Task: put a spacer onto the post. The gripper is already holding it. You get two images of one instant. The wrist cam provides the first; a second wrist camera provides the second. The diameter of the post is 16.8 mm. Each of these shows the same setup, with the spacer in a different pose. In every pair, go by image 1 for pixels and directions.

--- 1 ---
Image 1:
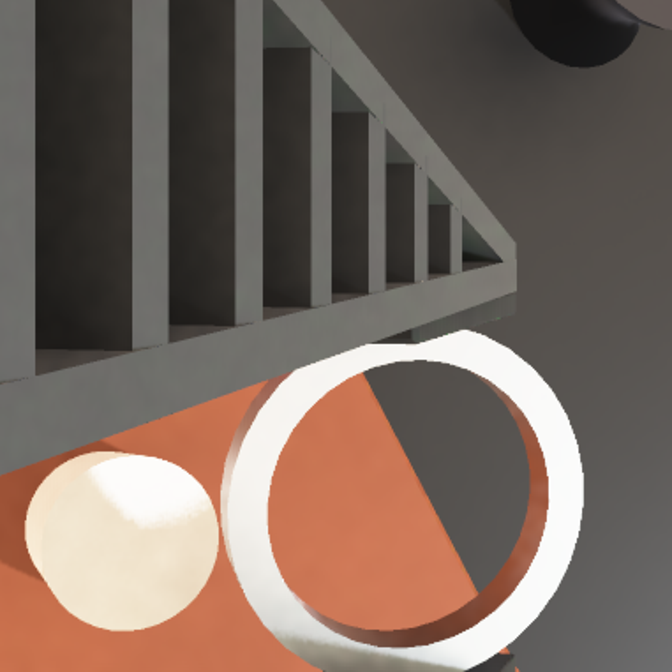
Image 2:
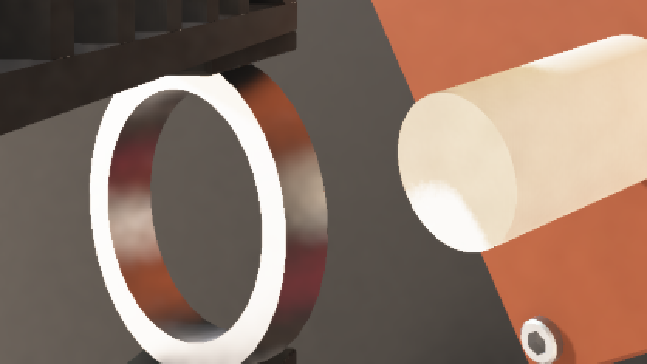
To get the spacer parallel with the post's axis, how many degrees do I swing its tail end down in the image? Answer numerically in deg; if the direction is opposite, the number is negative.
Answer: -8
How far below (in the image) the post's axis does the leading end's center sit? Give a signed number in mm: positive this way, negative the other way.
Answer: -5
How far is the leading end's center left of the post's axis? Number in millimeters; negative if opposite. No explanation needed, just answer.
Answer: -23
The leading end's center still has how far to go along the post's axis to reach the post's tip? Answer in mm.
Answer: 13 mm

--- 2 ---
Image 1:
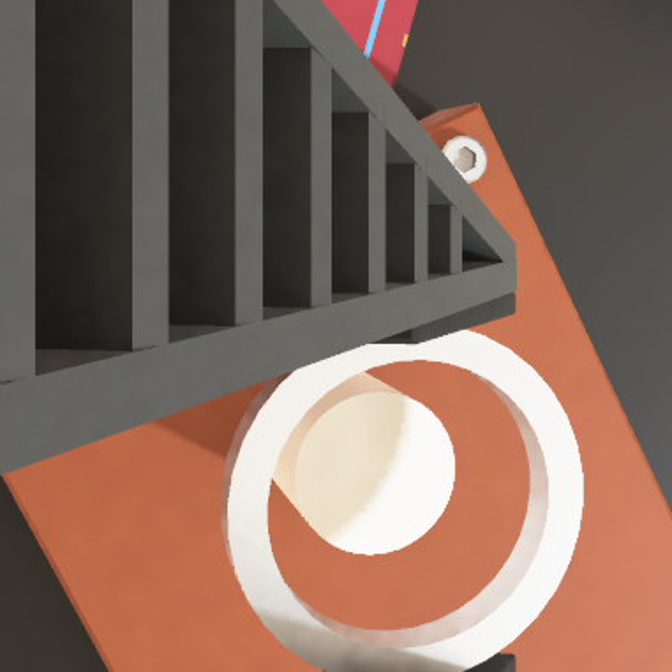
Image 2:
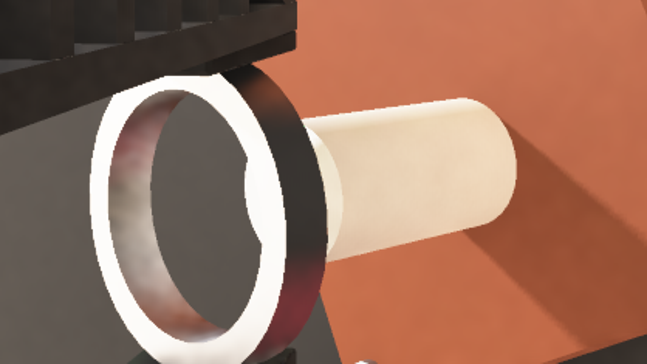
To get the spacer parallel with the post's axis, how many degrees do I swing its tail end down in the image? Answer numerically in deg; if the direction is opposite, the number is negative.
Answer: 0
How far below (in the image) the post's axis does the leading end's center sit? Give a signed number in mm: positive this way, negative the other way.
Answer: 0
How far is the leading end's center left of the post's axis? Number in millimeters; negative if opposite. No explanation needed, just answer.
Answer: 0
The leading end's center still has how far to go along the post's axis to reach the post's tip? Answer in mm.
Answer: 10 mm

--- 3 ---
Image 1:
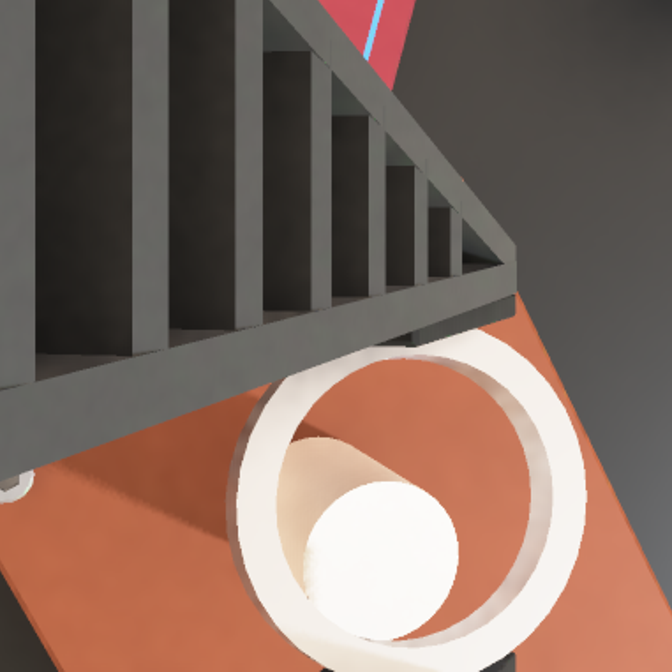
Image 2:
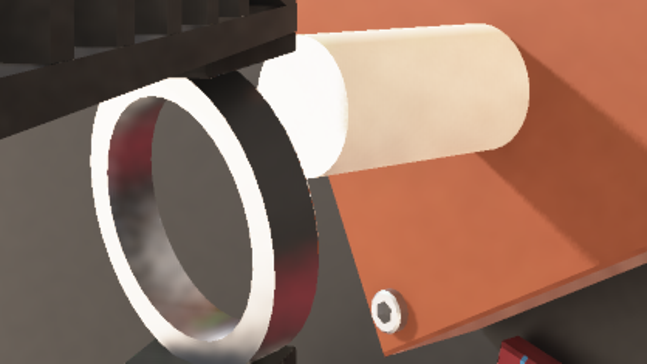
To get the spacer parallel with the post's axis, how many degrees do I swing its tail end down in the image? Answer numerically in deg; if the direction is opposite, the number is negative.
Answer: 9
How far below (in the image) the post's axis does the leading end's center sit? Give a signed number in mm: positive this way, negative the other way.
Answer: -9
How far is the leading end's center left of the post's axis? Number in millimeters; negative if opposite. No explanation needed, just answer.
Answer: 2
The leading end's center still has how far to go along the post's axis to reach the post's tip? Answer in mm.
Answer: 13 mm
